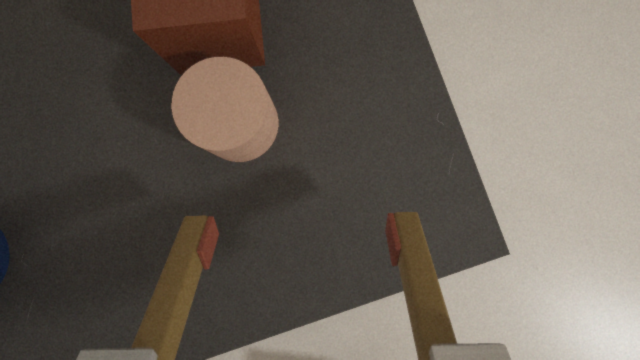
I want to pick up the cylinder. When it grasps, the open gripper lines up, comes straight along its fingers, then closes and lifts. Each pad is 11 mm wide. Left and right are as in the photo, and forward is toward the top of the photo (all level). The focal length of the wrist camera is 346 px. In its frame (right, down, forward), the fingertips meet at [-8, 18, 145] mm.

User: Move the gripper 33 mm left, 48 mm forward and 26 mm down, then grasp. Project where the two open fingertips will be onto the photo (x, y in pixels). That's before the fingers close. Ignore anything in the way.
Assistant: [169, 126] and [309, 123]

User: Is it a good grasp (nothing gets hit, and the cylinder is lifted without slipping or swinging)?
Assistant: Yes

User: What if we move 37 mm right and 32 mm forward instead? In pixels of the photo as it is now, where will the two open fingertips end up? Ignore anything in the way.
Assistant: [305, 149] and [472, 146]

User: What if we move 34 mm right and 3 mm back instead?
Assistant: [296, 231] and [467, 228]

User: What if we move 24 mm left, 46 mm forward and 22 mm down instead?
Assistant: [184, 129] and [328, 126]

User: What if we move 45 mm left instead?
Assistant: [109, 224] and [277, 221]
